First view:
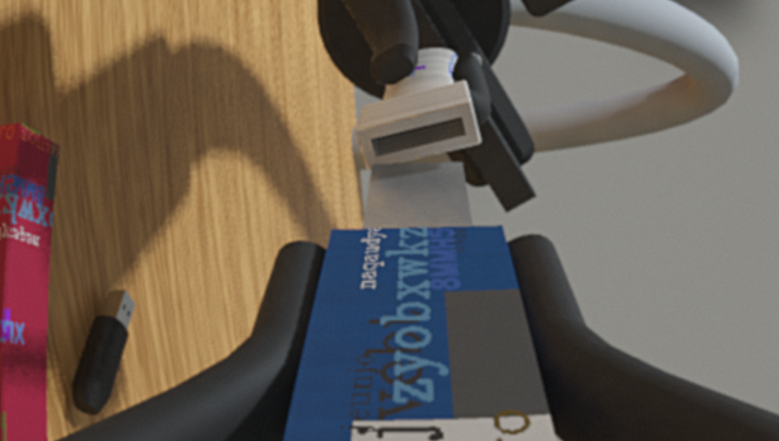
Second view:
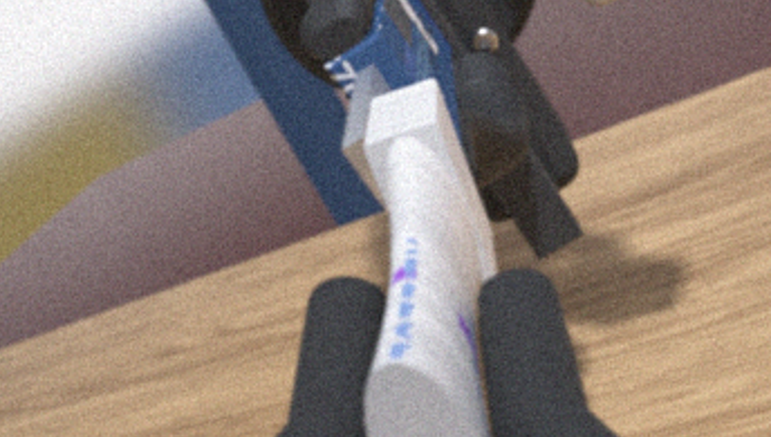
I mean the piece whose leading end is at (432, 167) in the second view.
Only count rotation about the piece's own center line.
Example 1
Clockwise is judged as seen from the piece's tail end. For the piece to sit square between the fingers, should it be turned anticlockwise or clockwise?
Clockwise
